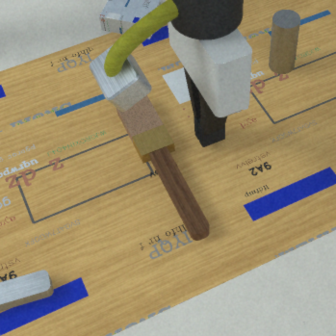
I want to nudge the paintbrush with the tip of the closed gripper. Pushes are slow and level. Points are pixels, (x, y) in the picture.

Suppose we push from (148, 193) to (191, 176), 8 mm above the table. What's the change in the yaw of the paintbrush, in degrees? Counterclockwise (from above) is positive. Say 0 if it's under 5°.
26
